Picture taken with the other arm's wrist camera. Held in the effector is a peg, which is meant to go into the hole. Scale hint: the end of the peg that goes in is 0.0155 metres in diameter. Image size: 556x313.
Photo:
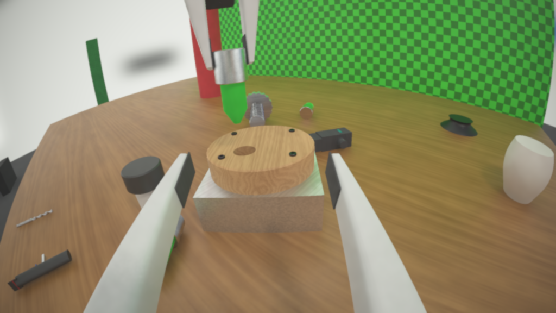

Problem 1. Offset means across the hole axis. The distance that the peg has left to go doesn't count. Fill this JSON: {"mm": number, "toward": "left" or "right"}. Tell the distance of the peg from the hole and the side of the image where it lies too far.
{"mm": 2.3, "toward": "left"}
